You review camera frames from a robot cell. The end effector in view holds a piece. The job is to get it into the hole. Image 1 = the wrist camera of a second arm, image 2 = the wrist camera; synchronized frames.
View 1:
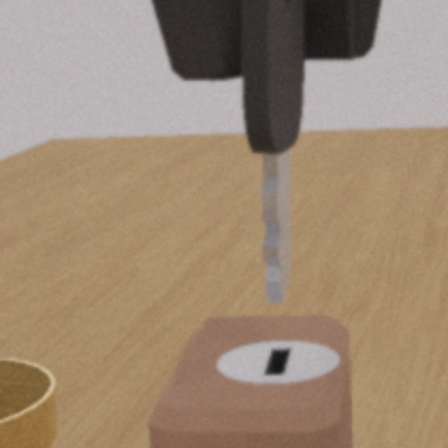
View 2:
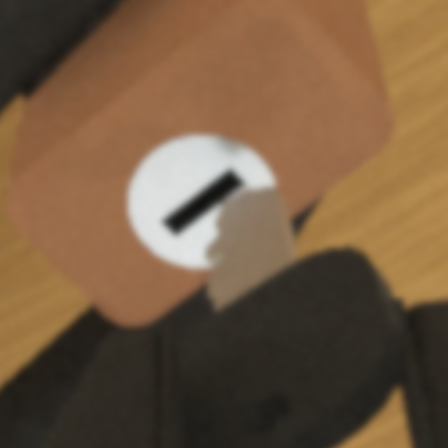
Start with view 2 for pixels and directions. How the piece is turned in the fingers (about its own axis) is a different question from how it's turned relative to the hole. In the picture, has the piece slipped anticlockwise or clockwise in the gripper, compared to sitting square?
anticlockwise
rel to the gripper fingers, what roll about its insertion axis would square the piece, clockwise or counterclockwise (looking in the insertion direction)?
clockwise
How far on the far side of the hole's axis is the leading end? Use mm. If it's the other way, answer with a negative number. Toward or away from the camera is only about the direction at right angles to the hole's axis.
-3.1
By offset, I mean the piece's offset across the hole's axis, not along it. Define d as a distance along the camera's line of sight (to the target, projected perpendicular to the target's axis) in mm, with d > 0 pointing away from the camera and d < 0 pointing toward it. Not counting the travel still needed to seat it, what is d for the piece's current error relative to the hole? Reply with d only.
-3.1
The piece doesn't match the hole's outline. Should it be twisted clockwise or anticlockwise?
anticlockwise
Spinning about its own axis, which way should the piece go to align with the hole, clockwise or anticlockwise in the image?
It should go anticlockwise.
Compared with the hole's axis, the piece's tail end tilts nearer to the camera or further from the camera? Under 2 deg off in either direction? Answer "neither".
neither
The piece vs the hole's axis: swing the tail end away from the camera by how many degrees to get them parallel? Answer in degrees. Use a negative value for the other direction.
0
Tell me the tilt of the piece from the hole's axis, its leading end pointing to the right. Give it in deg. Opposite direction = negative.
-3
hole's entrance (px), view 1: (277, 361)
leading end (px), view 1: (277, 300)
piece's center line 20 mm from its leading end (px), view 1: (276, 134)
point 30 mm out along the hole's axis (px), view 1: (265, 108)
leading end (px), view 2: (239, 203)
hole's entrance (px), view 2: (203, 202)
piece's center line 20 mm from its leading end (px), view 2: (258, 313)
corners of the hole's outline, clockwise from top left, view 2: (159, 221), (231, 166), (247, 183), (175, 237)
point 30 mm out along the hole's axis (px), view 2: (205, 369)
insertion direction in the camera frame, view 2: [-0.02, -0.40, 0.92]
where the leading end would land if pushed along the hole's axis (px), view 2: (237, 173)
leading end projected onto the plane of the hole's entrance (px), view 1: (279, 348)
